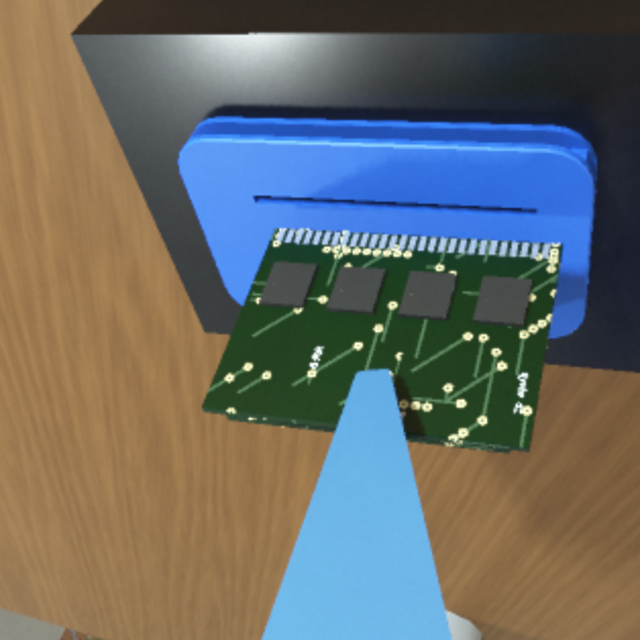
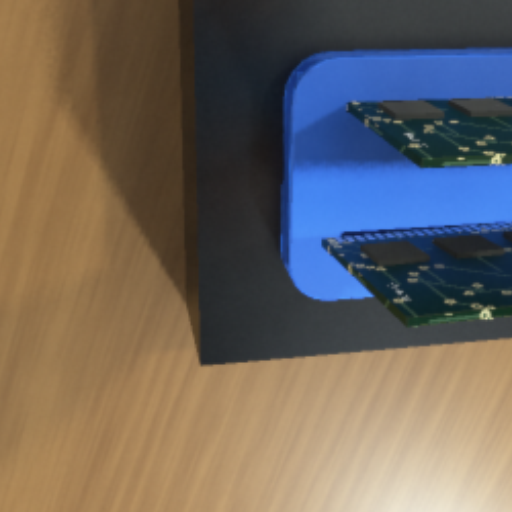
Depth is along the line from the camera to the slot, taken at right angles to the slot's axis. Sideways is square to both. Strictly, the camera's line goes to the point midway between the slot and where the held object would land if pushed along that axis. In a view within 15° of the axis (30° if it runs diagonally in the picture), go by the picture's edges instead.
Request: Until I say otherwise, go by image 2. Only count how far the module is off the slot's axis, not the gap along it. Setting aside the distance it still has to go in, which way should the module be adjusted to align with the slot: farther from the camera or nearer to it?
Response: Farther
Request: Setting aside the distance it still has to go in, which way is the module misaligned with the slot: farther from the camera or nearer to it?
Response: Nearer
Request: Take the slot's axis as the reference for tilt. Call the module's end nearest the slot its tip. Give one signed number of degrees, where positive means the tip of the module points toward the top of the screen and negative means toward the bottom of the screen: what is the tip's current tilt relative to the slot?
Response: -6
